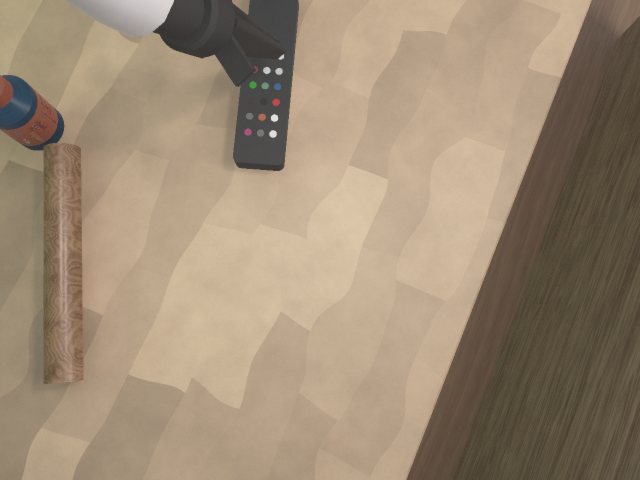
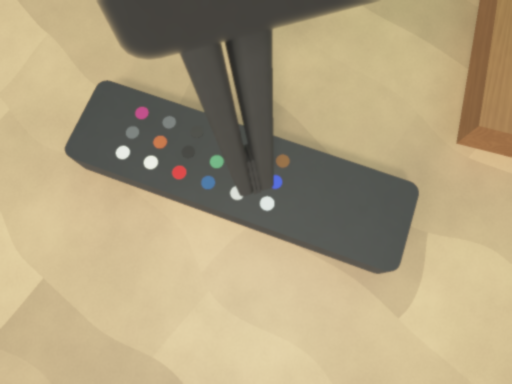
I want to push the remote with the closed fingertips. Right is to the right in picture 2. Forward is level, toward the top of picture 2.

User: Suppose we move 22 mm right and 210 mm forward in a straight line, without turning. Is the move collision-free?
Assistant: No.
